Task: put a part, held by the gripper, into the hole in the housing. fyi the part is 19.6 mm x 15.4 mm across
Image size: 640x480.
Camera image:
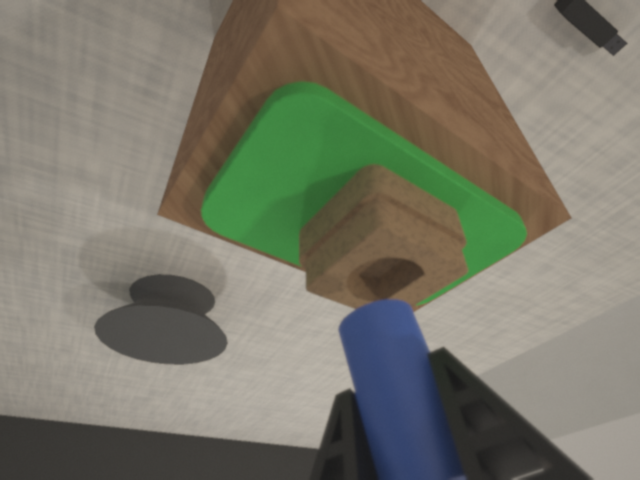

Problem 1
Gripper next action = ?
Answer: Swing the part's tail end 11° left, pivoting on its tip. Turn it 23° counterclockwise, as seen from its tail end. Shift the part 4.1 mm right and 4.5 mm farther from the camera. Then slide it straight in.
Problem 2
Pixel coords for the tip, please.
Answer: [375, 321]
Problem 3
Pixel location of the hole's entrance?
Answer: [385, 281]
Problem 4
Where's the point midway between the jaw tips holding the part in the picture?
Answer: [397, 383]
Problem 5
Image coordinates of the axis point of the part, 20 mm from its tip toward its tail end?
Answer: [402, 398]
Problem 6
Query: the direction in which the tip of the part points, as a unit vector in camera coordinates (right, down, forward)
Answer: [-0.21, -0.73, 0.65]
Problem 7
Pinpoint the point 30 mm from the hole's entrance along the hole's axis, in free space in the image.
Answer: [401, 385]
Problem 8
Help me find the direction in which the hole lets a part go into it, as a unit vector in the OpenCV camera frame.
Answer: [-0.02, -0.76, 0.65]
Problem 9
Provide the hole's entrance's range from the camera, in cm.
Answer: 11.8 cm
